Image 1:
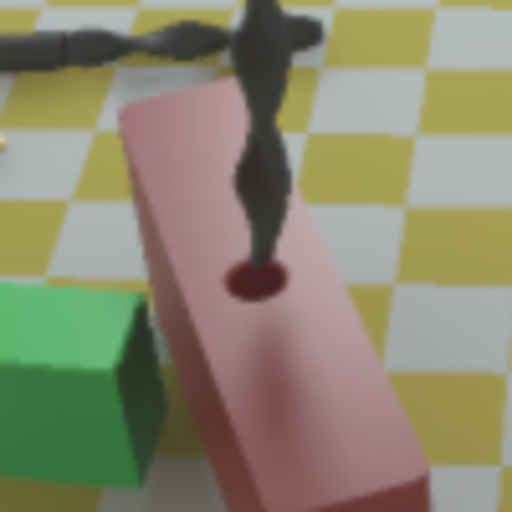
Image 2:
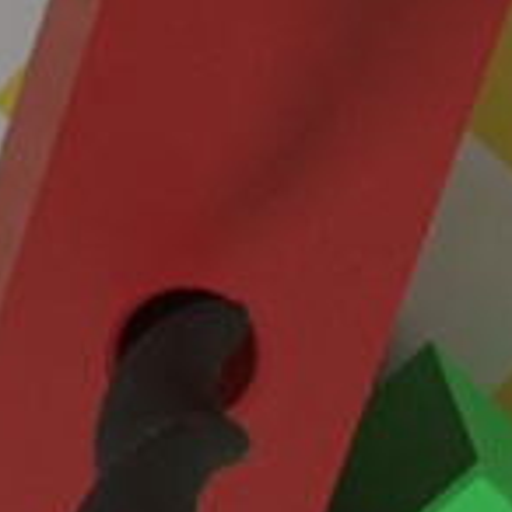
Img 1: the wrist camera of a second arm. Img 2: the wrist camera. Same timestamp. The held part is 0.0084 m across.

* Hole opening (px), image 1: x=256, y=279
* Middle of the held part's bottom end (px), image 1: x=263, y=250
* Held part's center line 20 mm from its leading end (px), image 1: x=261, y=137
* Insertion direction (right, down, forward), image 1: [-0.01, 0.76, 0.65]
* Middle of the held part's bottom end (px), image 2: x=190, y=349
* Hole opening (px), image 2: x=187, y=358
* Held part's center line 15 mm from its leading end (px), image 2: x=173, y=433
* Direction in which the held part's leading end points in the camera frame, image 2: [0.12, -0.29, 0.95]
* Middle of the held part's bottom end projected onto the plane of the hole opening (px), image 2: x=184, y=310
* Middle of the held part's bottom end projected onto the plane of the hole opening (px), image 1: x=268, y=289
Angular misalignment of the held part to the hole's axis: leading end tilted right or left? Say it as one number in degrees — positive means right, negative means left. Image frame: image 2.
6.1
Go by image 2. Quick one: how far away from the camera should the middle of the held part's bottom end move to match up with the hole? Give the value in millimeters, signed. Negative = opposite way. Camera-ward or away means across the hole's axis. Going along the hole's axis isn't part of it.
3.0
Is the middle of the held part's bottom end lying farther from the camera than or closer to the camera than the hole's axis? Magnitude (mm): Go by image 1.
2.6 mm closer
